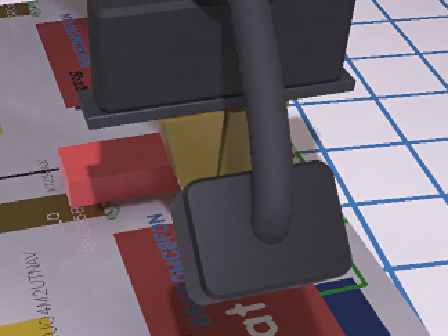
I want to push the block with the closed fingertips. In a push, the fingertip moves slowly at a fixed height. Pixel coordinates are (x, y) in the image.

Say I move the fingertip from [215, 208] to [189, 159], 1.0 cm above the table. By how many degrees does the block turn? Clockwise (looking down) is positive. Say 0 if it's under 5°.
-18
